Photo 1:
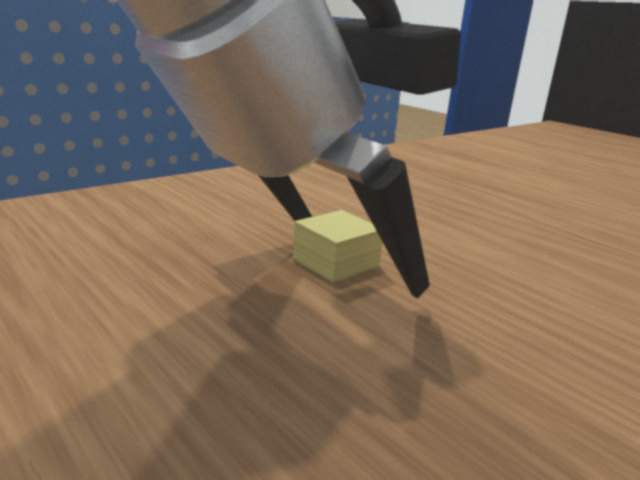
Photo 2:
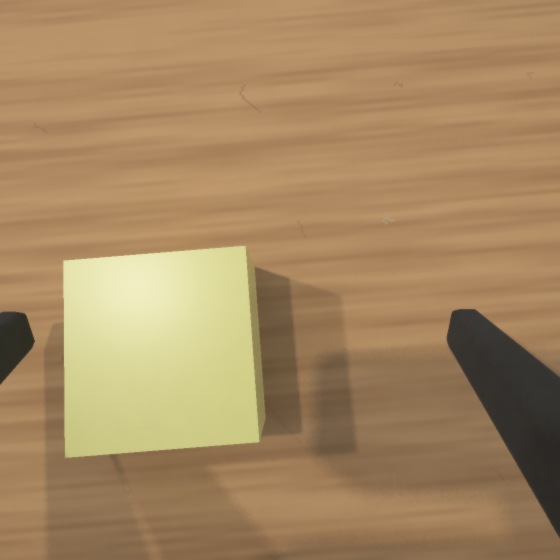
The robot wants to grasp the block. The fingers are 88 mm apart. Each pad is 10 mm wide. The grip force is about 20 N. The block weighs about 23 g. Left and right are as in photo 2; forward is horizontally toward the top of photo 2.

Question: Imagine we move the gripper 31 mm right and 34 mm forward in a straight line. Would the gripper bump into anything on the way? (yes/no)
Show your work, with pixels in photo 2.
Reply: Path of the gripper's tip: (238, 327) to (380, 170)
Height above the table: 9 mm to 9 mm
After 21 mm, a finger hits the block at (100, 272).
Answer: yes
